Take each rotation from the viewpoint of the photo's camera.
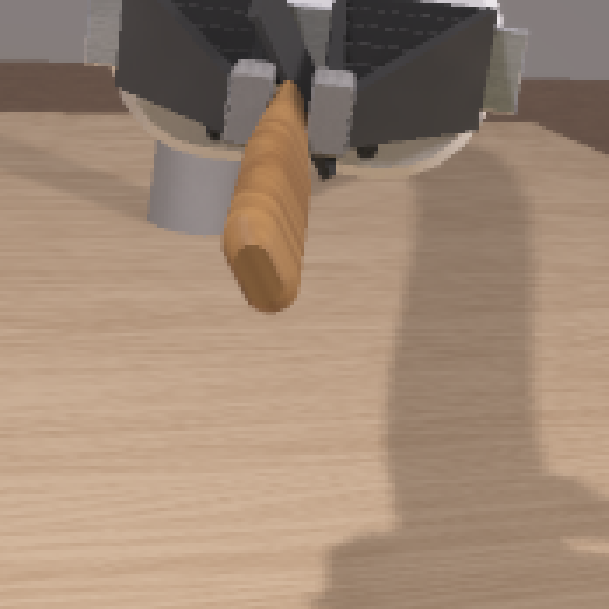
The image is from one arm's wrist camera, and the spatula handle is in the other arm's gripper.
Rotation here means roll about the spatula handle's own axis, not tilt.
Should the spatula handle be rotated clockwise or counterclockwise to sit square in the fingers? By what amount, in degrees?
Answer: Clockwise, 32°
